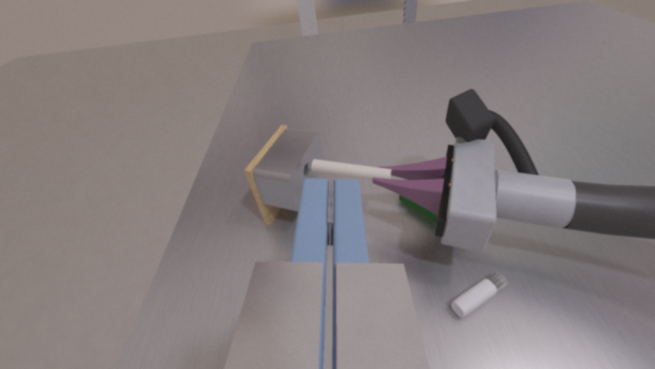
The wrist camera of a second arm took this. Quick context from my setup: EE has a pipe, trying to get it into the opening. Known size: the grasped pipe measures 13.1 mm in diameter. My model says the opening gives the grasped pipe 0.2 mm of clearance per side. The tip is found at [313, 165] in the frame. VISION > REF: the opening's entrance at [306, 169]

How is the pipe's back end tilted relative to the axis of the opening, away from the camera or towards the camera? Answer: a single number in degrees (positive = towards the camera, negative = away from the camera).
-2
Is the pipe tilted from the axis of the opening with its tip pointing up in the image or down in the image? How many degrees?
down, 1°
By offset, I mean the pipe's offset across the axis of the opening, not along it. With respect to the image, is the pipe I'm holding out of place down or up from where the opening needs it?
up
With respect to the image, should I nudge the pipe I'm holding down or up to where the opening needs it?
down
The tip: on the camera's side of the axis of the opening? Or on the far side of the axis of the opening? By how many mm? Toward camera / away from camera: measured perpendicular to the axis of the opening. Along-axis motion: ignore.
Can't tell exactly from this view: somewhere between 11.0 mm to the camera's side and 1.0 mm to the far side. A closer look or another angle would help.
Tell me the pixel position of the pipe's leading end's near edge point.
[311, 164]
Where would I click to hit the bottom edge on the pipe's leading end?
[312, 171]
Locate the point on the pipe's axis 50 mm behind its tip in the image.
[360, 171]
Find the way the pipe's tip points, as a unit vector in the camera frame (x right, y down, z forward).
[-0.95, -0.14, 0.27]
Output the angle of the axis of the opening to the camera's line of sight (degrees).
67°
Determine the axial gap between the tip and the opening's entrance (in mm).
9.6 mm
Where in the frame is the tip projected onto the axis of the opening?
[315, 171]
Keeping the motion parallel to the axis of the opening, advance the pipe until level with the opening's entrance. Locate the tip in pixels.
[305, 164]
